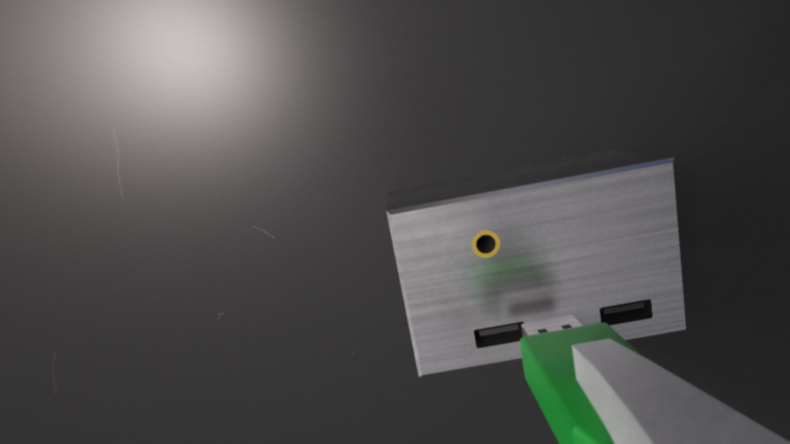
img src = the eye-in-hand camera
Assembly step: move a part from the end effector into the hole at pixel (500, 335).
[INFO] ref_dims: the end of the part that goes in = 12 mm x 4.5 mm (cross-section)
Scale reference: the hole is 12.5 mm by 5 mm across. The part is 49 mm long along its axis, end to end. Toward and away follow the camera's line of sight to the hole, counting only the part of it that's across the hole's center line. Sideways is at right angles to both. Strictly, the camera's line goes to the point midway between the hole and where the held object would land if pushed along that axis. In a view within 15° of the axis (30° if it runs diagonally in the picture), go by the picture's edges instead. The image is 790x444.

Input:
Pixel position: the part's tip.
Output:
(547, 328)
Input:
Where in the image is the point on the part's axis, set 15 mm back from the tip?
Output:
(570, 357)
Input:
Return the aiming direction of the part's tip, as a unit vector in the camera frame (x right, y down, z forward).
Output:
[0.00, -0.19, 0.98]
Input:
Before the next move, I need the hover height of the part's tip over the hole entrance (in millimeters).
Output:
7 mm
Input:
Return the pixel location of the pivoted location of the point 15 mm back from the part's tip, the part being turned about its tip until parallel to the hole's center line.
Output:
(570, 358)
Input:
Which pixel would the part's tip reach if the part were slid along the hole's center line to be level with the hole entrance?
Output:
(539, 316)
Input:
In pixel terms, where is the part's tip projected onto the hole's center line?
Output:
(506, 347)
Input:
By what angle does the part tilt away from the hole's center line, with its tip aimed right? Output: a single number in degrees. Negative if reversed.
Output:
0
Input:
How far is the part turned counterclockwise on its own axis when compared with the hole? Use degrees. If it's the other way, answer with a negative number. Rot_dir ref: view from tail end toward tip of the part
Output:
0
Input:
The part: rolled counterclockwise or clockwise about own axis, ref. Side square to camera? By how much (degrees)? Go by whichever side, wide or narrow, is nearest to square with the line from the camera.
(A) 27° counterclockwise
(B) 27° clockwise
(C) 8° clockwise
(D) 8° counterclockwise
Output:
B
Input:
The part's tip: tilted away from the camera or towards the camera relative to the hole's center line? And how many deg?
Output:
0°
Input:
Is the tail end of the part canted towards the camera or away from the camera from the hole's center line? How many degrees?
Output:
0°
